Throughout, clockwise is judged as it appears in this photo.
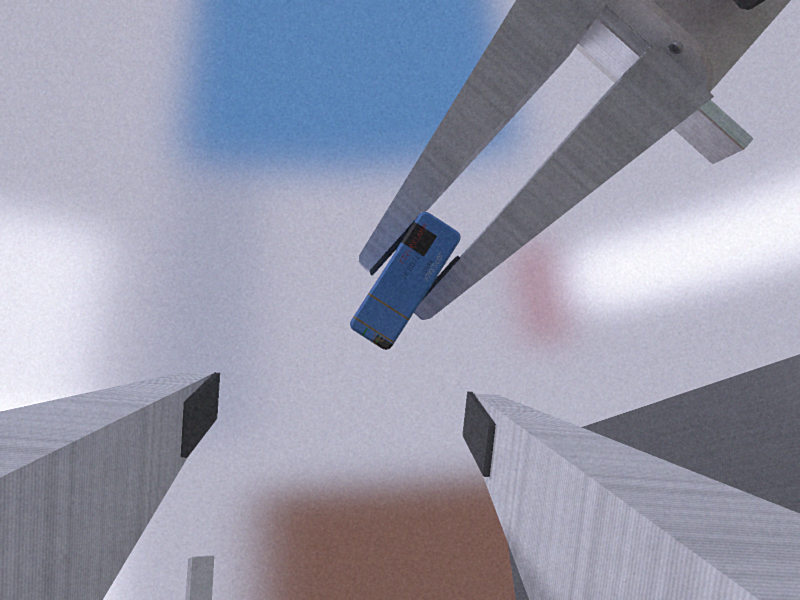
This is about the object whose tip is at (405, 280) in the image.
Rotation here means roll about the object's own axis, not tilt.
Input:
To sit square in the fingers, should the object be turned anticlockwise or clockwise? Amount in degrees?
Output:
9 degrees clockwise
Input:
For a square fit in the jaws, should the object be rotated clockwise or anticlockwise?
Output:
Clockwise
